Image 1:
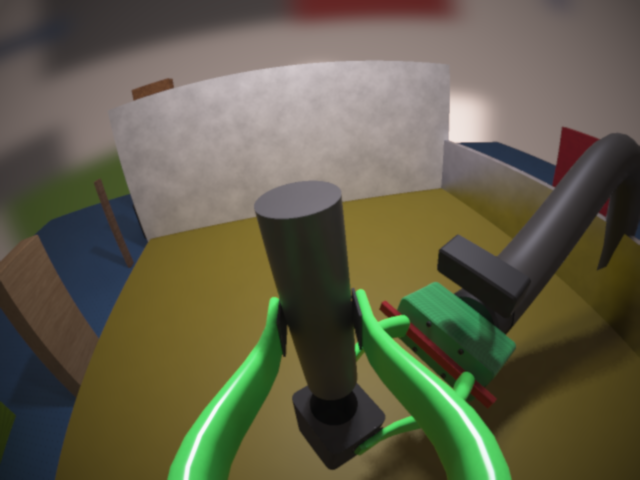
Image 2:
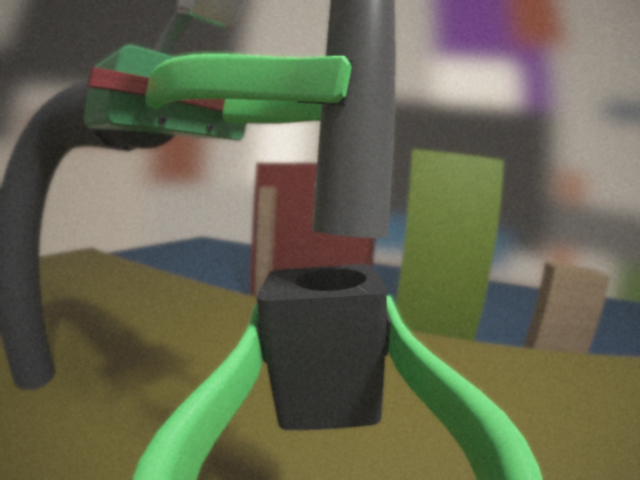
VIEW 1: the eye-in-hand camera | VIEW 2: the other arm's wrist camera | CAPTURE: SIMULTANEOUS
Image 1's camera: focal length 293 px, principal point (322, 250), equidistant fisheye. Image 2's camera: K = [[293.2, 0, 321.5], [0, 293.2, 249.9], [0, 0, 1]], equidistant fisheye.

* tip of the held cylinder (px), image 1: (331, 377)
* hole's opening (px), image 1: (333, 403)
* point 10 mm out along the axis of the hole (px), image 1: (334, 396)
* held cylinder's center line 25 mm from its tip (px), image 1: (326, 350)
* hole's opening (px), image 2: (330, 278)
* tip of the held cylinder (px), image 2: (349, 233)
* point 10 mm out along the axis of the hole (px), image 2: (329, 252)
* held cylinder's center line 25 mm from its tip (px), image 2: (354, 162)
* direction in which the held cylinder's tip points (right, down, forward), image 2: [-0.07, 0.99, 0.14]
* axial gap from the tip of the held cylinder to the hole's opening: 17 mm
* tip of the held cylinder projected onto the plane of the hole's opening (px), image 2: (351, 280)
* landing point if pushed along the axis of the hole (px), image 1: (331, 391)
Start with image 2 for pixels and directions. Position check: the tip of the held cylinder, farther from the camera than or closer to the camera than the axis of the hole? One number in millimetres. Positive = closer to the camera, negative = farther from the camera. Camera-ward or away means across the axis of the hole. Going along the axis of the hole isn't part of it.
3
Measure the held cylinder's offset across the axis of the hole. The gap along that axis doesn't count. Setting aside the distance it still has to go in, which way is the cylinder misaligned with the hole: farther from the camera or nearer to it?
Nearer
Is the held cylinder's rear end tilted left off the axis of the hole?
no
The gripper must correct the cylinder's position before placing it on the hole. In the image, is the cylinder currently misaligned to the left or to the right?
To the right
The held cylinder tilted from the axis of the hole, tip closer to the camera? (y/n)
yes
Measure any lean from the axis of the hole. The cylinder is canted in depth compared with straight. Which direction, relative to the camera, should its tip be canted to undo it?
Away from the camera
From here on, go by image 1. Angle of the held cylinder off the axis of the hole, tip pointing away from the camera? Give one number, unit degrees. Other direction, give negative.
-3
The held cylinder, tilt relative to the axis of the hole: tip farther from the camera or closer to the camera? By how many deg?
3° closer
